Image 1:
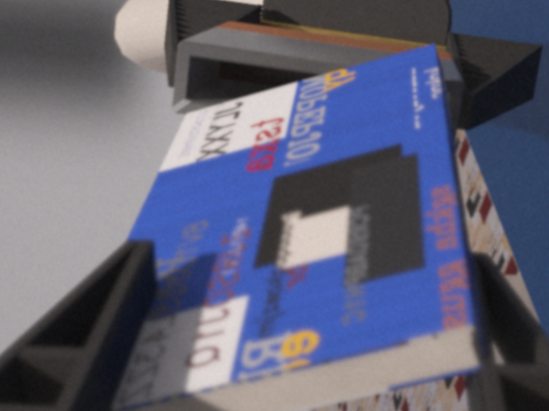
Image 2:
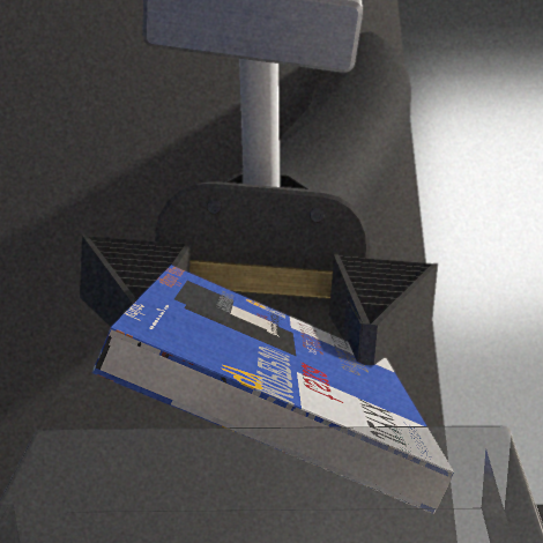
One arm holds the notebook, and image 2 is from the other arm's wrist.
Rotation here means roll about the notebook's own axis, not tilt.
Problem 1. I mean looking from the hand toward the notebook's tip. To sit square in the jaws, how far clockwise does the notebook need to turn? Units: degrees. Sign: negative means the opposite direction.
19
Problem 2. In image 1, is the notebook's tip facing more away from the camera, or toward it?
Away
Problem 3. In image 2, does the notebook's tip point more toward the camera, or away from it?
Toward
